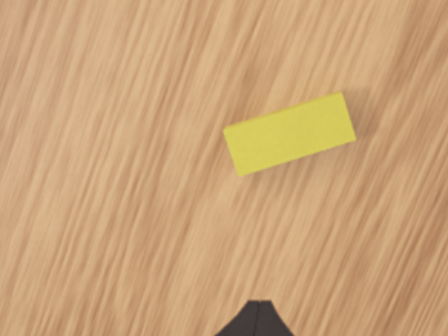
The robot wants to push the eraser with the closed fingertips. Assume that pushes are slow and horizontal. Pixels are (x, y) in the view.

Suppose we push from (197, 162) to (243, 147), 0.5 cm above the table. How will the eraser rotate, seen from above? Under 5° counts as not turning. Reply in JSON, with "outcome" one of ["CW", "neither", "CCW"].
{"outcome": "neither"}
